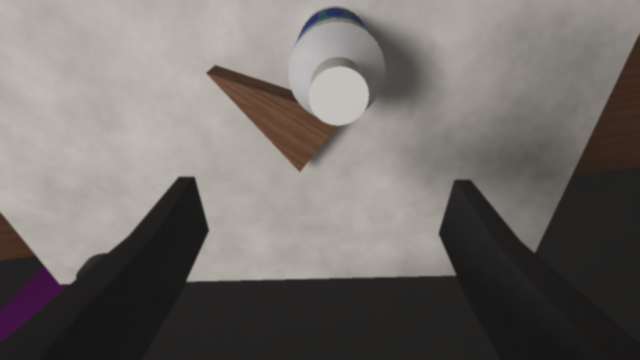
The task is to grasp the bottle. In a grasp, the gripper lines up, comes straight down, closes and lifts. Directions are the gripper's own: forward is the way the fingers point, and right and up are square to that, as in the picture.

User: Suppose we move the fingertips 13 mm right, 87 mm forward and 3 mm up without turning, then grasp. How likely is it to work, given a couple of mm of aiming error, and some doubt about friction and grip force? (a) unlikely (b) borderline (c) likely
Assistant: c

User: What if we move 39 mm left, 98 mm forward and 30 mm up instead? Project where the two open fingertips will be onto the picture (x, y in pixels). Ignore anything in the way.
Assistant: (178, 44) and (325, 44)

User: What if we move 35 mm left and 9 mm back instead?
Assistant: (76, 223) and (337, 227)

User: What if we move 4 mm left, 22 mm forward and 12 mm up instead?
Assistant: (203, 139) and (421, 141)

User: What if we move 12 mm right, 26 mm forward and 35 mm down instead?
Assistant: (264, 230) and (436, 232)

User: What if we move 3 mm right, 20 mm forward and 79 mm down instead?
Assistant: (253, 300) and (404, 303)

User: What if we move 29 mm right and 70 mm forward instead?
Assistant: (305, 119) and (460, 121)

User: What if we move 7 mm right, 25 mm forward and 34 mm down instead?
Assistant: (252, 228) and (426, 231)

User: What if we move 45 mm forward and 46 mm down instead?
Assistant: (249, 219) and (398, 221)
